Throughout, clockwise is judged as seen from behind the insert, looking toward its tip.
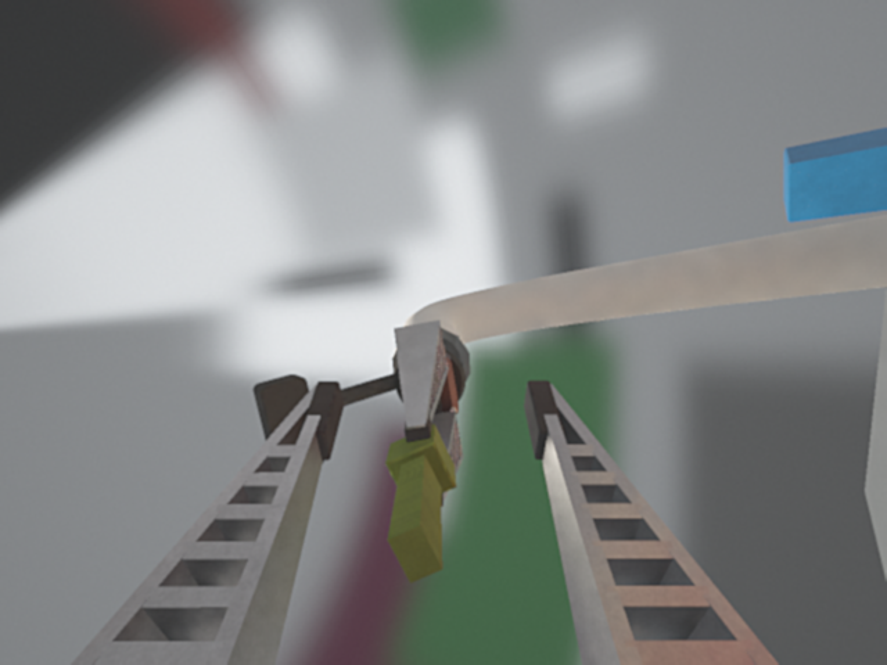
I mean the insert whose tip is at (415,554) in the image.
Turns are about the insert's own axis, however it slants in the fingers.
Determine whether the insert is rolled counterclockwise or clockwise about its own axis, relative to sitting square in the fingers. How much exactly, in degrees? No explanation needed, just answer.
clockwise, 15°
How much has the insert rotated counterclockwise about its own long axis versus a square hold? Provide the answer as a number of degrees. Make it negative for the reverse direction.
-15
